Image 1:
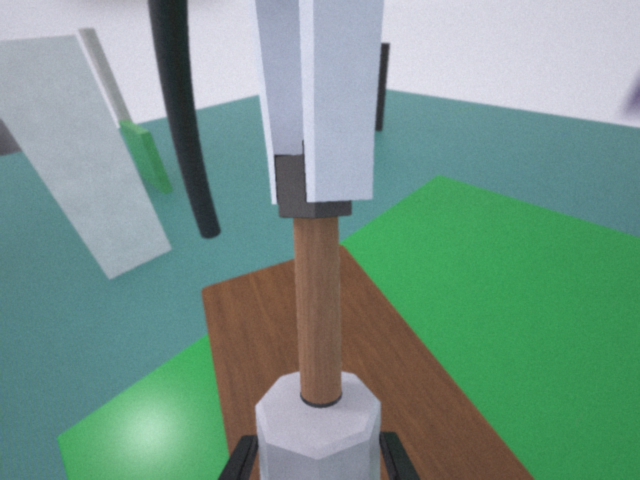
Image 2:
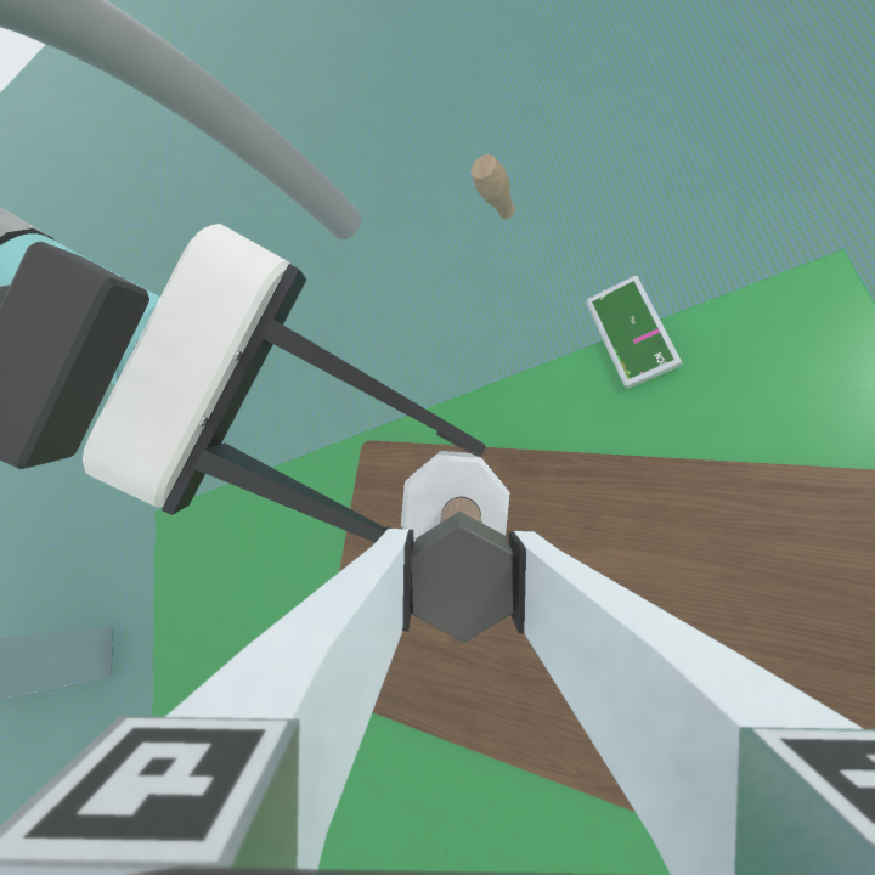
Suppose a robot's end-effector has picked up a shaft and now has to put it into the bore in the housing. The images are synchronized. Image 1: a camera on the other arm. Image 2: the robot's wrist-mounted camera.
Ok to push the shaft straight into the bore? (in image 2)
Yes. It's lined up and straight, so push it straight in.
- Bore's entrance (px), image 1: [321, 393]
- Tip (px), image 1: [321, 389]
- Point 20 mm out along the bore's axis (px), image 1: [319, 352]
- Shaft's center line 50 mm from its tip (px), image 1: [317, 284]
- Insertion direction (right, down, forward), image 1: [0.03, 0.99, 0.16]
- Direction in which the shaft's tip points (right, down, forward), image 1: [0.03, 0.99, 0.17]
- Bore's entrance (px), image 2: [461, 516]
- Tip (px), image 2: [460, 517]
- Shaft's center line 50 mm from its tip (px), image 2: [461, 540]
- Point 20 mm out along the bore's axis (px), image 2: [461, 524]
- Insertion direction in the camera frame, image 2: [0.04, -0.02, 1.00]
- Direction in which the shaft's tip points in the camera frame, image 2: [0.04, -0.02, 1.00]
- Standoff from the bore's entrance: 2 mm
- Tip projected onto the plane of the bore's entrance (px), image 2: [460, 516]
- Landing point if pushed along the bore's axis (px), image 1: [321, 393]
